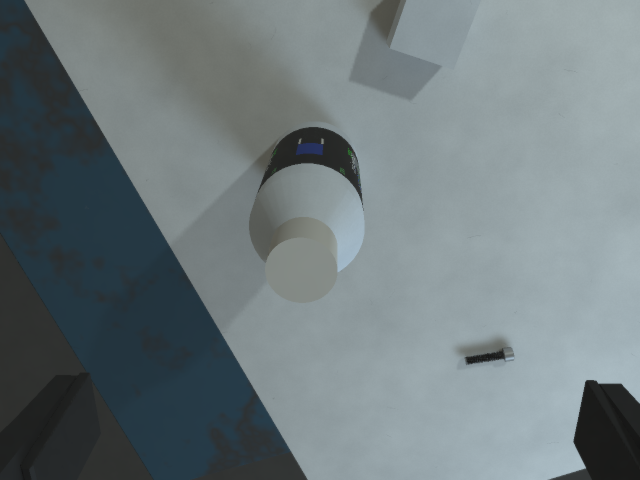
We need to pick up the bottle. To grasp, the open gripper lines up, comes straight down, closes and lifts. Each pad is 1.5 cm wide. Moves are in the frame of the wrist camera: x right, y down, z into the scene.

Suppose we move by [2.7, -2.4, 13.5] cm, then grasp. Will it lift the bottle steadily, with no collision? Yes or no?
No

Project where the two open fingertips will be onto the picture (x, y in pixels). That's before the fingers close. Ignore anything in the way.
[279, 257] and [505, 259]

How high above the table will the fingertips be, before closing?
12.7 cm

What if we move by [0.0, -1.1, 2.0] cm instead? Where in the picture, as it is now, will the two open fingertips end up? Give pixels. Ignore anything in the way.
[128, 332] and [541, 337]

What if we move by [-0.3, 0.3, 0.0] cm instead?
[82, 416] and [564, 424]
